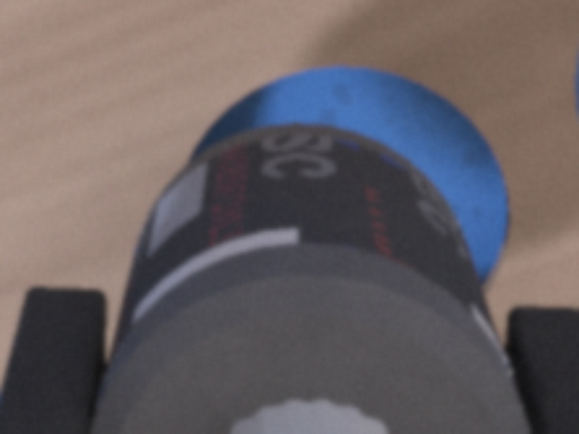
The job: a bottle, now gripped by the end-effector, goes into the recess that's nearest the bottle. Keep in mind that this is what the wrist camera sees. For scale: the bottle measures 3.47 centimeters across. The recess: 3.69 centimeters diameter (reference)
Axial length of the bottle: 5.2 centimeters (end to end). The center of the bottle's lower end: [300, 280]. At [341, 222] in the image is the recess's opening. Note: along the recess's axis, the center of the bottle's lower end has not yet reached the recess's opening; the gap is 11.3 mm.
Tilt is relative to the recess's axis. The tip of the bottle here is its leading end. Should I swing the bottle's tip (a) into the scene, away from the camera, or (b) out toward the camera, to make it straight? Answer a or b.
b
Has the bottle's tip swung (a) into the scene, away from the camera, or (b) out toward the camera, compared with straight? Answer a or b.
a
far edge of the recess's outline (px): [354, 369]
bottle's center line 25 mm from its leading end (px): [306, 407]
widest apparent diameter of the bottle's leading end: 299 px
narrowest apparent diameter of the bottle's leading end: 283 px
